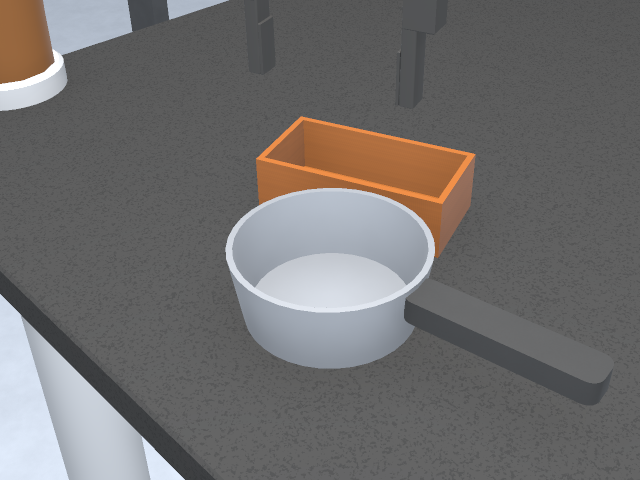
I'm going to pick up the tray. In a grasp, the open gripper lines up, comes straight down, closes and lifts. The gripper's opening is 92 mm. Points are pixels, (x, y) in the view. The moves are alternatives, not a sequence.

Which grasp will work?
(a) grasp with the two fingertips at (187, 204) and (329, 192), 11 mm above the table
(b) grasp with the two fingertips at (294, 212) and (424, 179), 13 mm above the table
(a)

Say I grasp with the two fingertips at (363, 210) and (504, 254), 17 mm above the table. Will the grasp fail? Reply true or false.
true

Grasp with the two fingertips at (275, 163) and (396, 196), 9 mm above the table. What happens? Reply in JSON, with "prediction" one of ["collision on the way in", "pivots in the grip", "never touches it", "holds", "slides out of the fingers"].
{"prediction": "holds"}
